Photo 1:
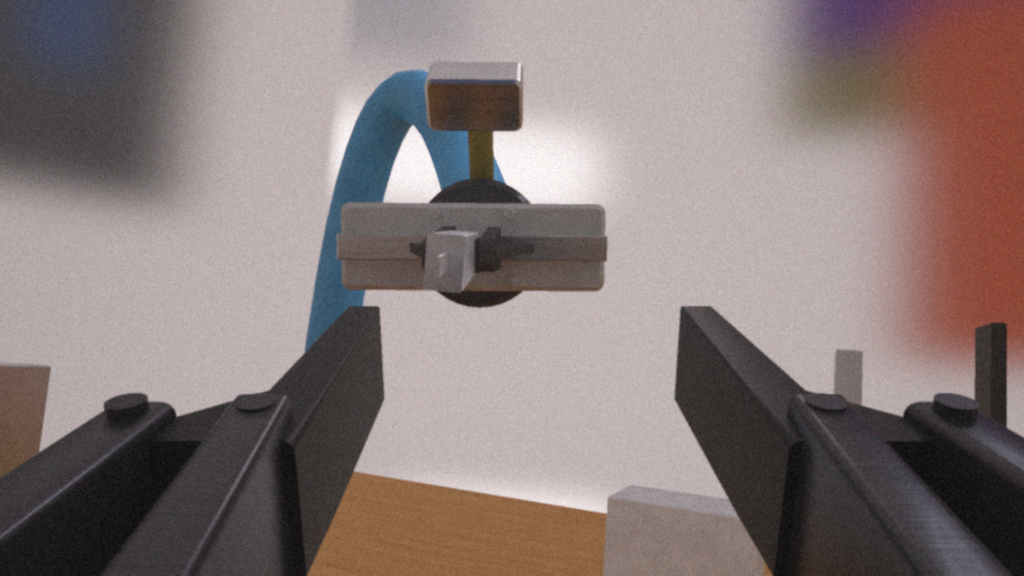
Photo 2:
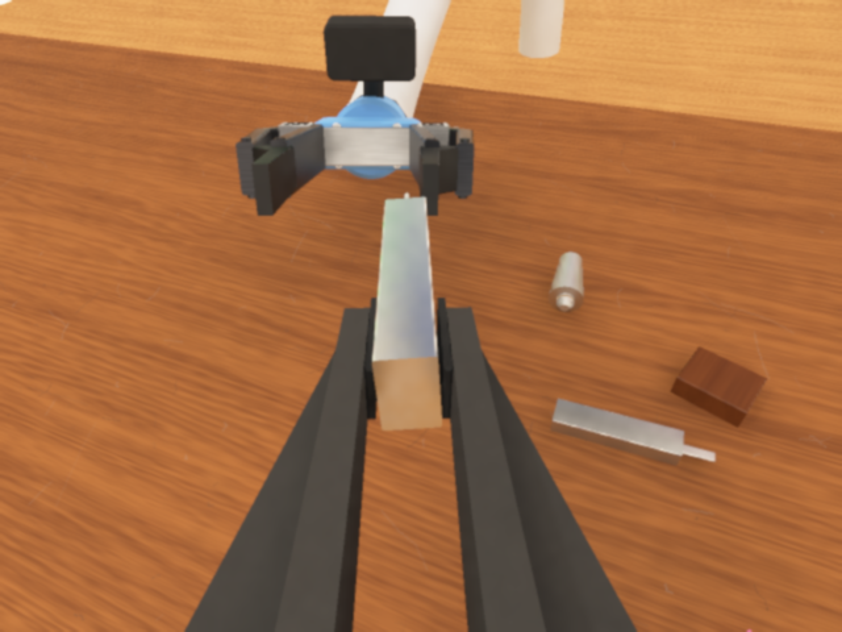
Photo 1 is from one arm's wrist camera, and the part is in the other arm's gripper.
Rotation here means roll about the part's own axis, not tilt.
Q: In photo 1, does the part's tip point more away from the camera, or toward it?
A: toward
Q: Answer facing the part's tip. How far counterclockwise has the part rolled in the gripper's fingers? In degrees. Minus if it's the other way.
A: -4.3
